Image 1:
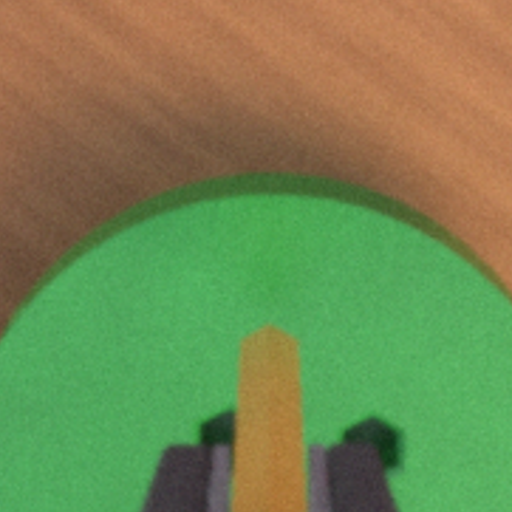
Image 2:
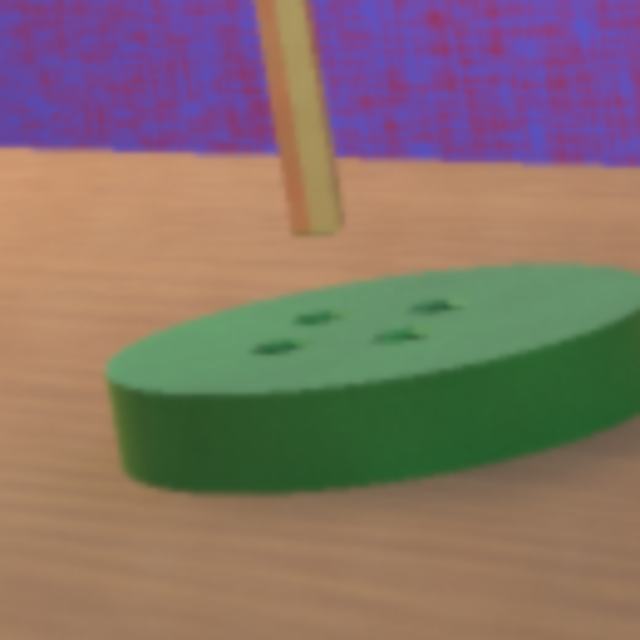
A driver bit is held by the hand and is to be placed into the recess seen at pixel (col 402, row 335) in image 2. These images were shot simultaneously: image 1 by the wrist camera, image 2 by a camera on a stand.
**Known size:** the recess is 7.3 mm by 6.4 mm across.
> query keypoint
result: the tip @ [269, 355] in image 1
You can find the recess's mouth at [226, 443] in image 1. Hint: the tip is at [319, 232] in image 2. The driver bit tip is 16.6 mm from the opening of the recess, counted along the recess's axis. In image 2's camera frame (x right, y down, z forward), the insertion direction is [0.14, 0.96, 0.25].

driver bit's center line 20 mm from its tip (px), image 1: [269, 414]
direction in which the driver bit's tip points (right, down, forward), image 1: [-0.03, 0.01, 1.00]
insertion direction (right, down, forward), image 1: [-0.03, 0.01, 1.00]
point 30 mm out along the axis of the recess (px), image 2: [366, 101]
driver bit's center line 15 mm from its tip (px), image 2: [300, 111]
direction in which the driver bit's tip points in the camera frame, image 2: [0.14, 0.96, 0.25]
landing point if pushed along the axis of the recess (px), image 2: [340, 364]
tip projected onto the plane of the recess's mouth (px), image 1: [269, 314]
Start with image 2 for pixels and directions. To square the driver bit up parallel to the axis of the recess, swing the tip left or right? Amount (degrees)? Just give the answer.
0 degrees
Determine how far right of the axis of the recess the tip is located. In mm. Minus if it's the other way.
-8.3
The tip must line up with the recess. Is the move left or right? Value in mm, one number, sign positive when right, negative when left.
8.3
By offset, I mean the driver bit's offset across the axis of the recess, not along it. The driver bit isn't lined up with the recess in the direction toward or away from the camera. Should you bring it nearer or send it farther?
Farther
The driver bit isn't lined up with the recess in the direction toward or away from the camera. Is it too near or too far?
Too near
